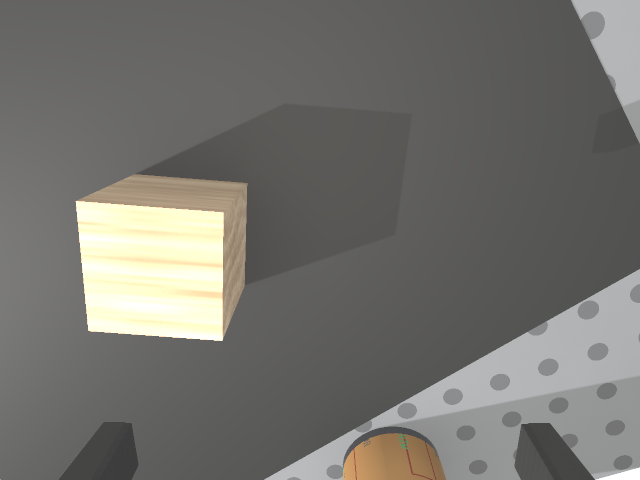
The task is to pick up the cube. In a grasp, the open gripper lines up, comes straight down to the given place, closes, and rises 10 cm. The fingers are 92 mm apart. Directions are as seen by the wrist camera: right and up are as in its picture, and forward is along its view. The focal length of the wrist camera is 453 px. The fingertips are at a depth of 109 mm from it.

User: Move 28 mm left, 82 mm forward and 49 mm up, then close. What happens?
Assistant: A finger hits the cube on the way in.
